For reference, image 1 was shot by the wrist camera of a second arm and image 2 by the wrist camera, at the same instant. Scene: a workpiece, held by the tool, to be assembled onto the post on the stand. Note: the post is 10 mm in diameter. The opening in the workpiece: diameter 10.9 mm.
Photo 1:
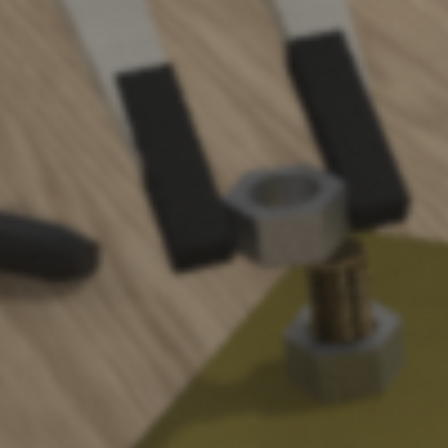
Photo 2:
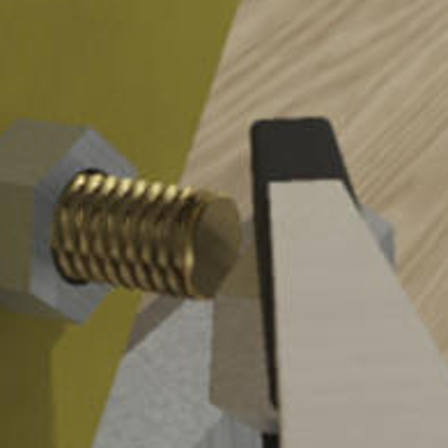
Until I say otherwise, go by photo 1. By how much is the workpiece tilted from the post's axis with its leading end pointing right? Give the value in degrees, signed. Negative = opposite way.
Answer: 0
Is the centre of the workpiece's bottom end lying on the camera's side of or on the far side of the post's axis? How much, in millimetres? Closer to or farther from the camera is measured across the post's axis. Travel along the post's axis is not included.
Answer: 1.8 mm to the camera's side
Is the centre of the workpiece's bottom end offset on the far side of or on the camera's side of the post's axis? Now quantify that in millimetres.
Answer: 1.8 mm to the camera's side
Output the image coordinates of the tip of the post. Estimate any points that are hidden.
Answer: (334, 249)
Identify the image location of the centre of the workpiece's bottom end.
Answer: (289, 240)
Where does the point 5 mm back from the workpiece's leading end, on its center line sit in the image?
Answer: (285, 211)
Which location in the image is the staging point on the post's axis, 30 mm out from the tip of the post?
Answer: (316, 70)
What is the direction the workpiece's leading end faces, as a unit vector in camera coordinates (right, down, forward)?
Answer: [0.03, 0.87, 0.48]
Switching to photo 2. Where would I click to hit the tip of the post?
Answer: (217, 247)
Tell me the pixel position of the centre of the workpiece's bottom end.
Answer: (255, 326)
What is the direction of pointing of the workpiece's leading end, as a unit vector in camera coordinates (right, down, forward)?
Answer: [-0.89, -0.10, 0.44]
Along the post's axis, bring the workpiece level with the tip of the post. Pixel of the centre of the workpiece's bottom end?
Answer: (221, 320)
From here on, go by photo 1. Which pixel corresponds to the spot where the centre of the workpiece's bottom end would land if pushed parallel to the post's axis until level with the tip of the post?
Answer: (291, 259)
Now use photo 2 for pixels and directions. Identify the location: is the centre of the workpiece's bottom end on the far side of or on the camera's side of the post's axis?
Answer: Far side
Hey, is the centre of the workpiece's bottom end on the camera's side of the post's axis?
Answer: No
